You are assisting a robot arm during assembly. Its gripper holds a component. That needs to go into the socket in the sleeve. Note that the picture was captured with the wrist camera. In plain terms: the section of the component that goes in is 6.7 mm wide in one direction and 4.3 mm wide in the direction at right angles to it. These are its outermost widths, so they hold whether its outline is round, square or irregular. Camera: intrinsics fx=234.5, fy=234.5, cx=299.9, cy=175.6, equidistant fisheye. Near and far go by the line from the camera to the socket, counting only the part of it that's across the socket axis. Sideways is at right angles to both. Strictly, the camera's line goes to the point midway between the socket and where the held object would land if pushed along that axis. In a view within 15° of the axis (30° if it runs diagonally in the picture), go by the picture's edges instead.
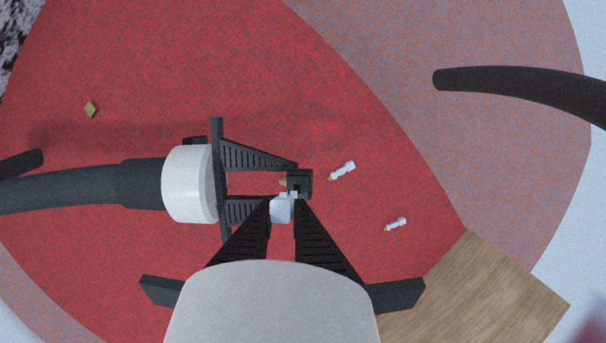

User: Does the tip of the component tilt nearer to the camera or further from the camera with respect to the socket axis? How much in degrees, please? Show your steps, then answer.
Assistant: If it were straight, the component would be seen about 21° from end-on
It's seen about 13° from end-on
Its back end leans 21 - 13 = 8° nearer to the camera, so its tip points further from the camera
=> 8° further
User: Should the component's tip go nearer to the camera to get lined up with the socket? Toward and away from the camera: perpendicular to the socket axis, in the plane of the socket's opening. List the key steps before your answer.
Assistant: Tip at (294, 196), socket at (297, 189)
Gap along the axis ≈ 10.5 mm
Pushed straight in, it lands at (297, 191)
Its miss has a component of 2.6 px further from the camera
Scale that way ≈ 1.22 px/mm
Offset = 2.6 / 1.22 = 2.1 mm
=> yes
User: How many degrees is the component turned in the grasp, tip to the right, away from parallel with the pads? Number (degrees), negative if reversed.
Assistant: 8
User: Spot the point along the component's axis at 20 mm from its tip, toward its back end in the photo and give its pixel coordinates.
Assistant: (289, 201)
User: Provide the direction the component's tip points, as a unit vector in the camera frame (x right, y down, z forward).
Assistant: [0.13, -0.08, 0.99]
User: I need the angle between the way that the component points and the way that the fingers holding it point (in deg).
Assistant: 26
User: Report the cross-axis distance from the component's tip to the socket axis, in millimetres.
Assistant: 2.3
